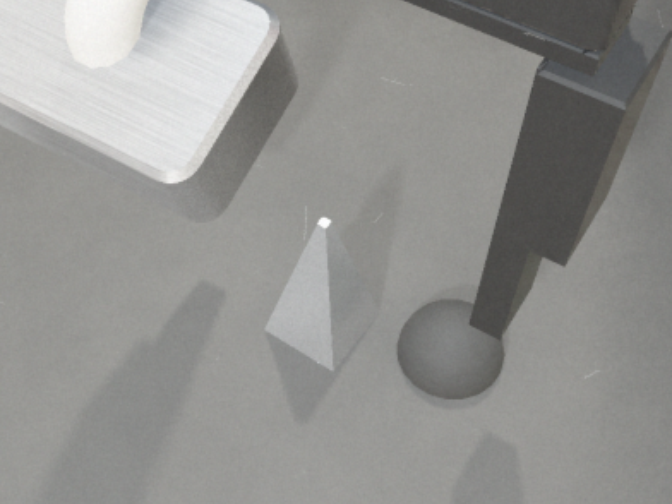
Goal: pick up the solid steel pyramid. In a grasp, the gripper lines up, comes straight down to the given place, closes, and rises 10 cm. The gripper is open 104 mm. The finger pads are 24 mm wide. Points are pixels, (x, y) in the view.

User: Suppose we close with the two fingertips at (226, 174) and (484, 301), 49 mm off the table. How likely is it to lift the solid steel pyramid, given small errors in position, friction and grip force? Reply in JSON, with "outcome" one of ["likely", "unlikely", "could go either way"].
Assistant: {"outcome": "likely"}
